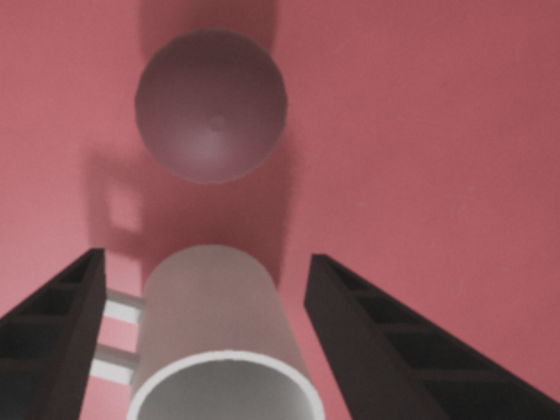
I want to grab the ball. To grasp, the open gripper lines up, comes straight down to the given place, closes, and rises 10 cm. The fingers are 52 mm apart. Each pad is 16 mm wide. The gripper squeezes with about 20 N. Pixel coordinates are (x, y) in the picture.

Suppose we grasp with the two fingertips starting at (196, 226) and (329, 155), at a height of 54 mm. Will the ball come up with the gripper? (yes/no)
no
